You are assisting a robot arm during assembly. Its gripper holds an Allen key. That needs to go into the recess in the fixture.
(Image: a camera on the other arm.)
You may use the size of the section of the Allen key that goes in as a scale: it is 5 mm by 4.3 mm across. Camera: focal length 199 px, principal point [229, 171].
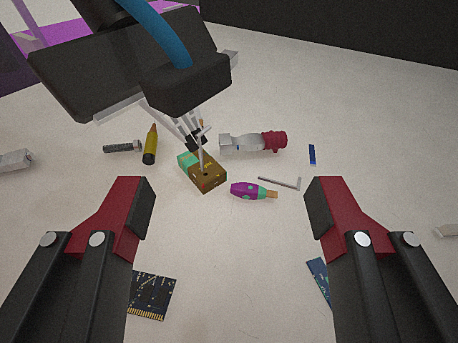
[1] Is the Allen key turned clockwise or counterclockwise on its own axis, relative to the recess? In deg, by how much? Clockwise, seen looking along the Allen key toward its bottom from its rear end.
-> Hard to tell from this view: somewhere between 6 degrees counterclockwise and 82 degrees counterclockwise. A closer look or another angle would help.
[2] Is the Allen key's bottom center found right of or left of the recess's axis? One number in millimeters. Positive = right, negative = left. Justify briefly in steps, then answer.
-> Bottom at [202, 170], recess at [205, 174]
Gap along the axis ≈ 5.4 mm
Pushed straight in, it lands at [202, 173]
Its miss has a component of 2.6 px left
Scale that way ≈ 0.81 px/mm
Offset = 2.6 / 0.81 = 3.2 mm
=> -3.2
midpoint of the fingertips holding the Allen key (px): [199, 146]
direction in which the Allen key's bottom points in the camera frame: [-0.02, 0.65, 0.76]
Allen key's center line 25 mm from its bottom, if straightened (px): [200, 156]
